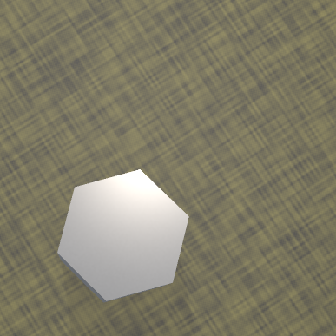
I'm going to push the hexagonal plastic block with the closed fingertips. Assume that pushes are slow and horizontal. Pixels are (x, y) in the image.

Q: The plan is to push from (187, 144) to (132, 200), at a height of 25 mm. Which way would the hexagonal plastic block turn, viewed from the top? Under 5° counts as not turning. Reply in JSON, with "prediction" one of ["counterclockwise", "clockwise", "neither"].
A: {"prediction": "counterclockwise"}
